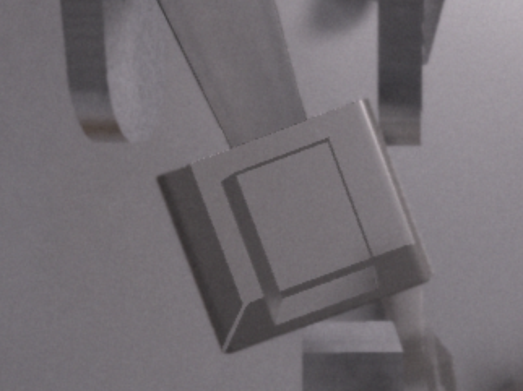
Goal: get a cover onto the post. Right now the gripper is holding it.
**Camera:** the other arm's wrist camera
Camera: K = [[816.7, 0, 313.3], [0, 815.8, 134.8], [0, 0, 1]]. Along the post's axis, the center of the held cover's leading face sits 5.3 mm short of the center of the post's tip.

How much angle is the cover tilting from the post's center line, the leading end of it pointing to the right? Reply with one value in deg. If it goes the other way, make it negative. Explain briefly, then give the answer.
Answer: Leading end at (328, 293)
30 mm back along its center line: (226, 21)
If it were straight, that would be at (329, 1)
The difference has a component of 103.1 px to the left
At about 9.79 px/mm, that's 103.1 / 9.79 = 10.5 mm
Its tail end leans asin(10.5 / 30) = 20° that way, so its leading end points to the right
Answer: 20

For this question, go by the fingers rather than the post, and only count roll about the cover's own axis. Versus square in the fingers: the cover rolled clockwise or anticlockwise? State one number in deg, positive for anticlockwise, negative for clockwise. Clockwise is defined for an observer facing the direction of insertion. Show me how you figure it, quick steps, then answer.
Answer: Across its leading end, its midline runs from (234, 327) to (424, 258)
Square in the fingers, that would run from (236, 324) to (425, 260)
So it's rolled about 6° anticlockwise
Answer: 6

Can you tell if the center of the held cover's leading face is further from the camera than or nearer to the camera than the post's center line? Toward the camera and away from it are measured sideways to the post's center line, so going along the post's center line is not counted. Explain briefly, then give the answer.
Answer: Leading end at (328, 293), post at (350, 336)
Gap along the axis ≈ 5.3 mm
Pushed straight on, it lands at (328, 342)
Its miss has a component of 6.9 px nearer to the camera
Scale that way ≈ 3.07 px/mm
Offset = 6.9 / 3.07 = 2.2 mm
Answer: Nearer

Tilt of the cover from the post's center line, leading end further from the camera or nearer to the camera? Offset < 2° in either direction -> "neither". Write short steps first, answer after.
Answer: If it were straight, the cover would be seen about 75° from end-on
It's seen about 78° from end-on
Its tail end leans 78 - 75 = 3° further from the camera, so its leading end points nearer to the camera
Answer: Nearer

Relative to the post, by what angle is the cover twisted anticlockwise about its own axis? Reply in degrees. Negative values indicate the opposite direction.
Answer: -2

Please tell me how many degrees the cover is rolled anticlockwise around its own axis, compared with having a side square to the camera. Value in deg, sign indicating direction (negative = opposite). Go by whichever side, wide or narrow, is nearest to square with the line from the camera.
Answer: -5

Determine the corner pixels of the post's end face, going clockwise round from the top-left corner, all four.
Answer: (302, 321), (392, 321), (403, 352), (301, 352)

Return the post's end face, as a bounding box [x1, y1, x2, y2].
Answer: [301, 321, 403, 352]

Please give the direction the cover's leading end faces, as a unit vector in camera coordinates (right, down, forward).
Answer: [0.35, 0.94, 0.02]

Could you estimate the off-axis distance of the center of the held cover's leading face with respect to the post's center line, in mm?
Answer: 3.2 mm
